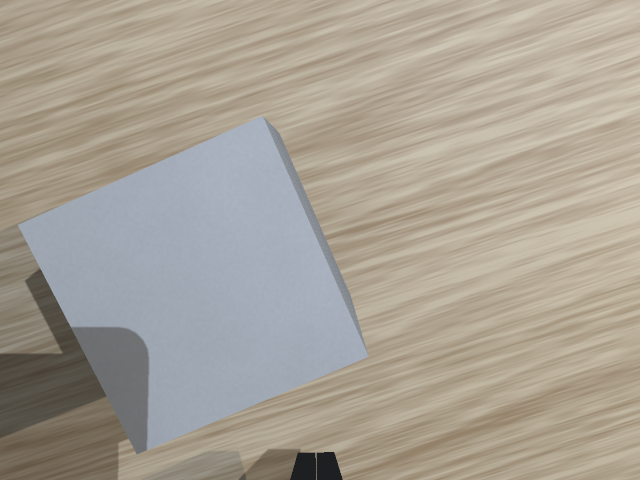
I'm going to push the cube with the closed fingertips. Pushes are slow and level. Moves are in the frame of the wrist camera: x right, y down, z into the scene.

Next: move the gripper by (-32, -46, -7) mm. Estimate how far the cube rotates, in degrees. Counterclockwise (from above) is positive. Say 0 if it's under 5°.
-27
